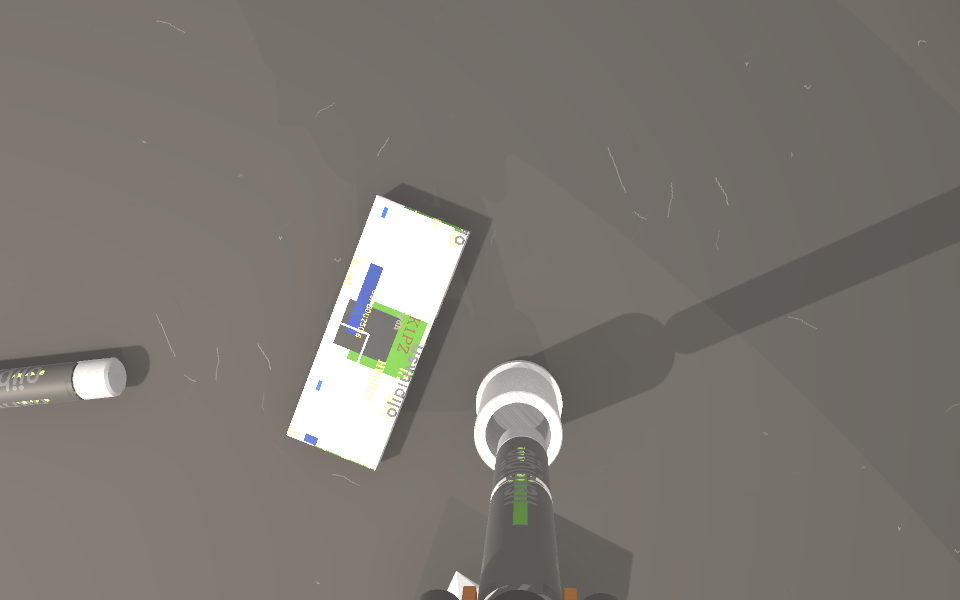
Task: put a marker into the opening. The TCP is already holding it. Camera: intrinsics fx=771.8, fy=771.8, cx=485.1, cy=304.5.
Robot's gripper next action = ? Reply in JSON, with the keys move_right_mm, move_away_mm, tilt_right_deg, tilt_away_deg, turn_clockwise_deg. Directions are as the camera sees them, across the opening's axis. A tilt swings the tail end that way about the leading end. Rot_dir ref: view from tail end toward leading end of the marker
{"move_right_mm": -1.3, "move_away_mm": 0.1, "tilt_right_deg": 0, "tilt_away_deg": 0, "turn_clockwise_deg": 0}
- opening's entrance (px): (518, 434)
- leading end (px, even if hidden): (522, 448)
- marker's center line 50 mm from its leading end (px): (521, 507)
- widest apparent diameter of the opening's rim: 66 px
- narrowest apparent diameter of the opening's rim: 64 px
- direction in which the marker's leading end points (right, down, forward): [0.05, -0.09, 0.99]
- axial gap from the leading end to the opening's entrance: 16 mm
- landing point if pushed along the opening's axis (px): (522, 434)
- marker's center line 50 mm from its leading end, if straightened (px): (521, 509)
